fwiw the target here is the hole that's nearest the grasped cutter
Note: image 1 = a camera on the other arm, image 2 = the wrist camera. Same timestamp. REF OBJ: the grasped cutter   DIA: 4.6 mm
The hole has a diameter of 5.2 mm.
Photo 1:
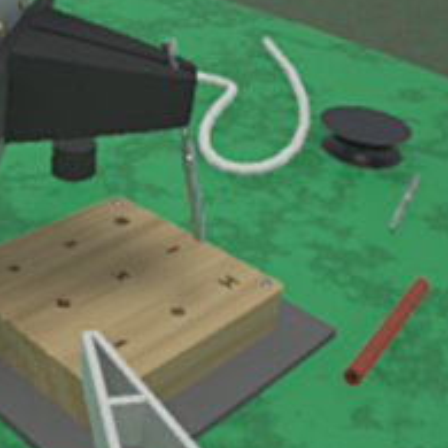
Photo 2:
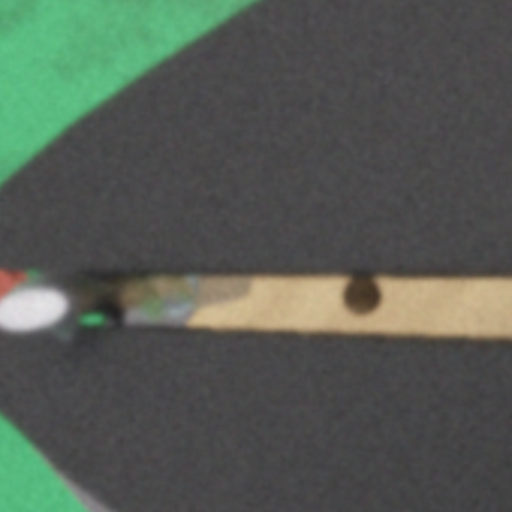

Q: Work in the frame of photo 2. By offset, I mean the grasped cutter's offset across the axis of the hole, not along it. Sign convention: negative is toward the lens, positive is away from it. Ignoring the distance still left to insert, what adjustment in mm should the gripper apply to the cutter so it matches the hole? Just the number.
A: -4
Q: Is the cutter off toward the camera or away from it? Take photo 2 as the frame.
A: away
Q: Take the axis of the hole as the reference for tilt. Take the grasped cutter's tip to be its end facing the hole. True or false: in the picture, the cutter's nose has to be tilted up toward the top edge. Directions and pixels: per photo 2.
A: False
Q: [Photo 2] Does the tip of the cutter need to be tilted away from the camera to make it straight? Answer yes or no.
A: no
